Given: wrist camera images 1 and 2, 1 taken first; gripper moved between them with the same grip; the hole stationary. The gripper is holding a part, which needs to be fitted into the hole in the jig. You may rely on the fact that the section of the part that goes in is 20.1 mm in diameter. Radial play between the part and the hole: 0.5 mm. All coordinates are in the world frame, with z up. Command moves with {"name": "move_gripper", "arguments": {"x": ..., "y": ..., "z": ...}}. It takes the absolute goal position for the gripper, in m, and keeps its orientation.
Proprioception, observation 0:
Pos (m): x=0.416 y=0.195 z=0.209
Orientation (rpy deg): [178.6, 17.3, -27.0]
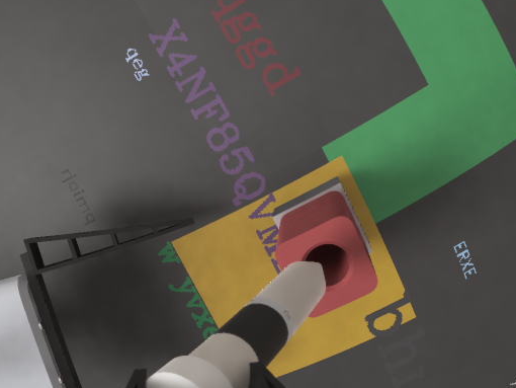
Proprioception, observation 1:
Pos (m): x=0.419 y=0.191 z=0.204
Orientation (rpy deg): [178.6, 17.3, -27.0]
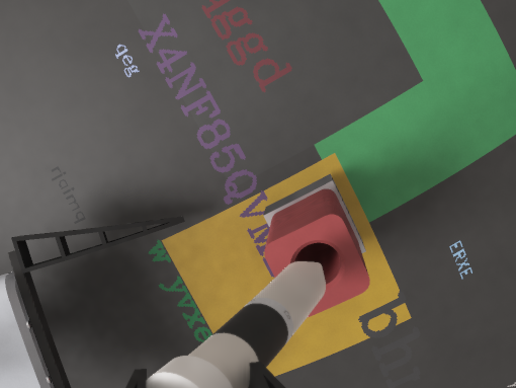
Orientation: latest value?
[178.6, 17.3, -27.0]
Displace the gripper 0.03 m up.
{"name": "move_gripper", "arguments": {"x": 0.419, "y": 0.191, "z": 0.234}}
